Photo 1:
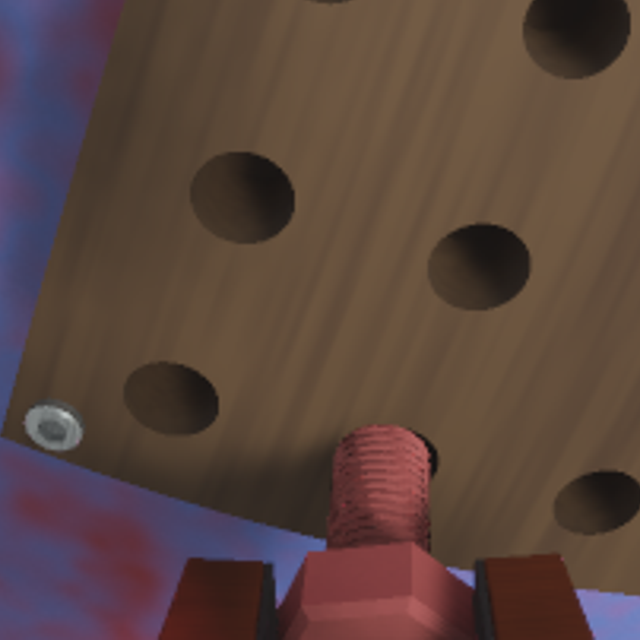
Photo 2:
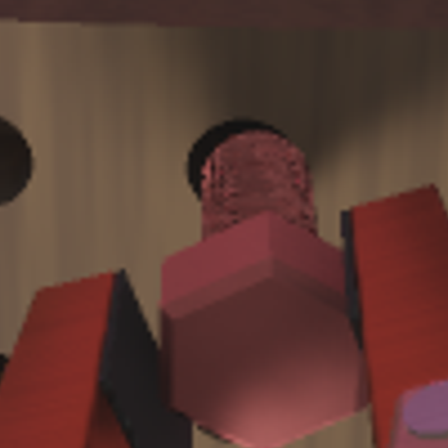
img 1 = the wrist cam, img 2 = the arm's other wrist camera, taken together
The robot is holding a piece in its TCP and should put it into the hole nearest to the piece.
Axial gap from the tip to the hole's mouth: 0.3 mm
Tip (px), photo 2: [256, 177]
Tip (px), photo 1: [381, 456]

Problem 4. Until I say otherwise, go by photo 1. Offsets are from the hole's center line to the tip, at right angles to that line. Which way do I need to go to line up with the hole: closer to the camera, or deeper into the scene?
Deeper into the scene.

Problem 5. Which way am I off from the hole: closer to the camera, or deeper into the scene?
Closer to the camera.
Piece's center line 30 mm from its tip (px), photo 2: [265, 360]
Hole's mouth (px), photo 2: [242, 169]

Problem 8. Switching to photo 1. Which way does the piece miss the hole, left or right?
left

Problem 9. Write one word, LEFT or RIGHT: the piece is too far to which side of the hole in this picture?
LEFT
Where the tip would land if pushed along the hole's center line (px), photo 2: [256, 176]
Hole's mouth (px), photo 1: [390, 462]
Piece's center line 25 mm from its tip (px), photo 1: [375, 619]
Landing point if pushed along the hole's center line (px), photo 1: [381, 454]
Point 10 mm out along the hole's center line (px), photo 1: [391, 520]
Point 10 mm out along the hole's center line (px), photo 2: [242, 223]
